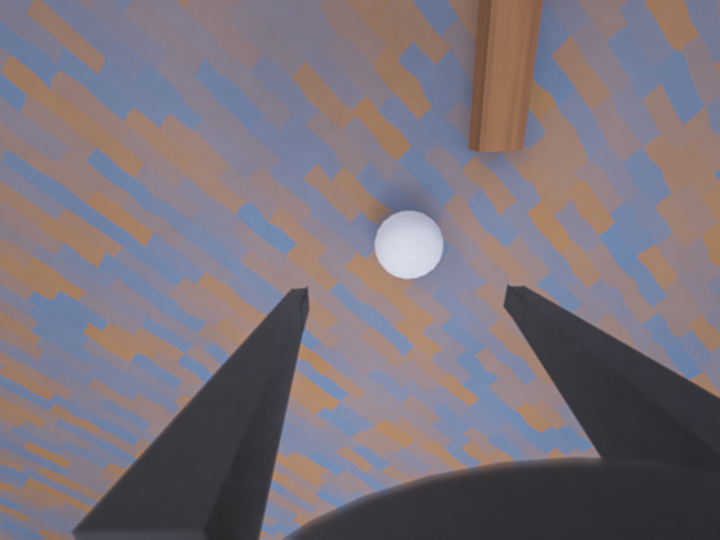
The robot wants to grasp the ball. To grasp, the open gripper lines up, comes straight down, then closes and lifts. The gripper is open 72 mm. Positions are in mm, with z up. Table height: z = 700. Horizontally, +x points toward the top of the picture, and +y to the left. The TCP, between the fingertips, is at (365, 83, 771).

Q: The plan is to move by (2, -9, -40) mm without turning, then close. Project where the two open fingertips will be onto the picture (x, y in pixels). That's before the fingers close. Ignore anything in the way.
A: (339, 253) and (491, 251)

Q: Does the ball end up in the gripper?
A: No.
